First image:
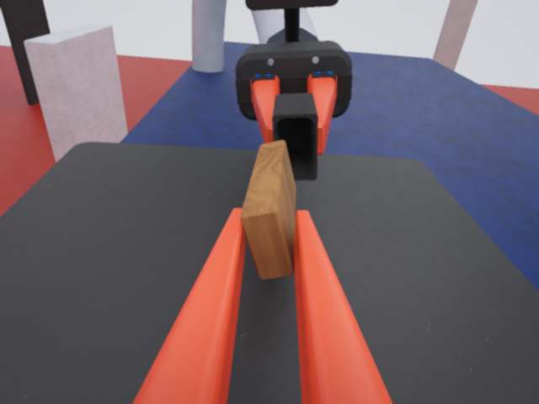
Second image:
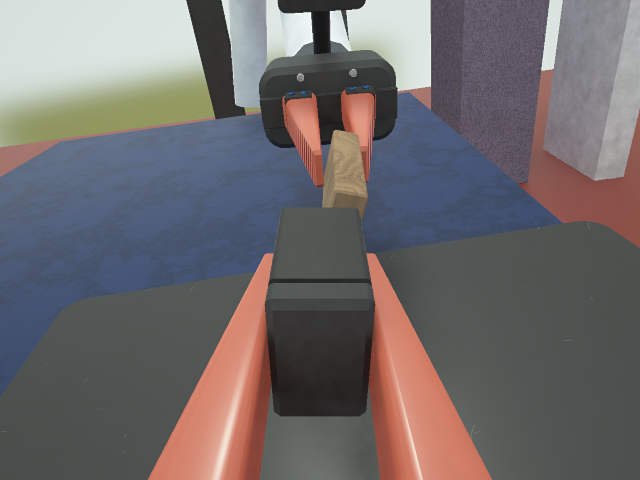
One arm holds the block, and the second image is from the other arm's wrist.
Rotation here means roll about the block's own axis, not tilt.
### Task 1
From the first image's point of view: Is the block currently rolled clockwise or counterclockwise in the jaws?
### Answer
Counterclockwise
